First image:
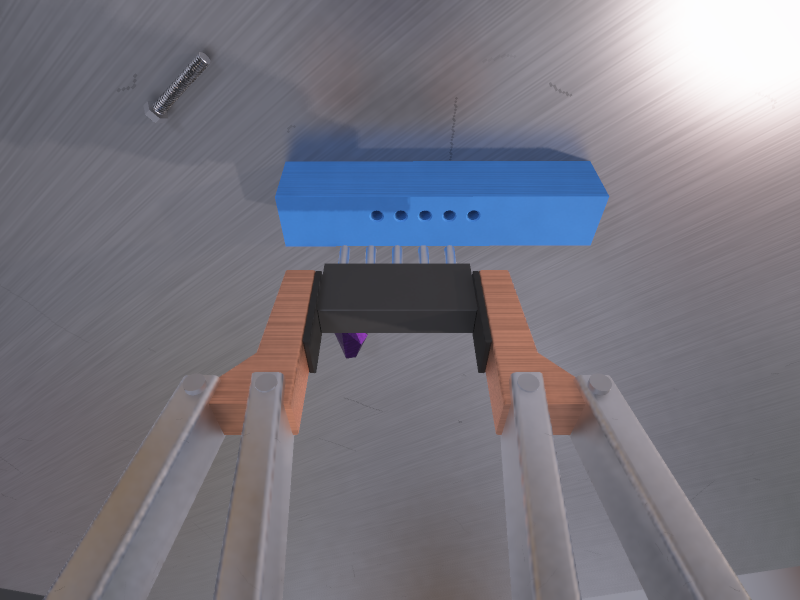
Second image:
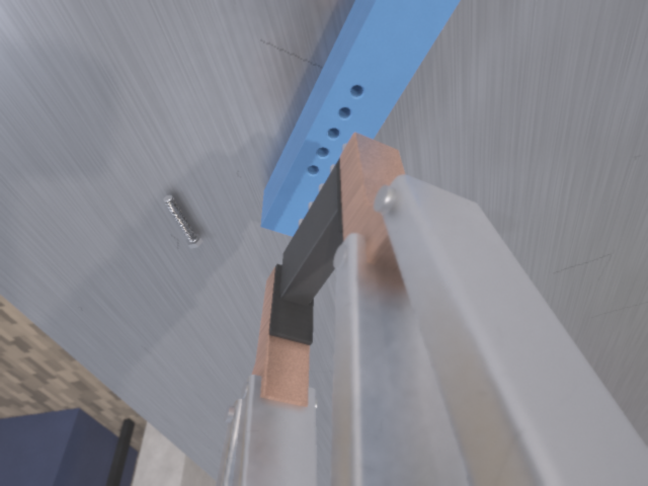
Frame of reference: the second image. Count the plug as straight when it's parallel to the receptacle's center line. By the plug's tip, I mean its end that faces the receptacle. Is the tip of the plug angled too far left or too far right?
Too far right

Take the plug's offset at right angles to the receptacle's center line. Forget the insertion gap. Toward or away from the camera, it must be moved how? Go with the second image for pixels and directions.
Toward the camera

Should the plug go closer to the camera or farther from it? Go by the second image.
Closer

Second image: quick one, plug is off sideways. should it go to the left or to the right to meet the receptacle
to the right

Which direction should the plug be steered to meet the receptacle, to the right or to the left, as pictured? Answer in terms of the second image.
It should be steered to the right.

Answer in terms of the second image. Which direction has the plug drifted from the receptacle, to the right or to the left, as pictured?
It has drifted to the left.
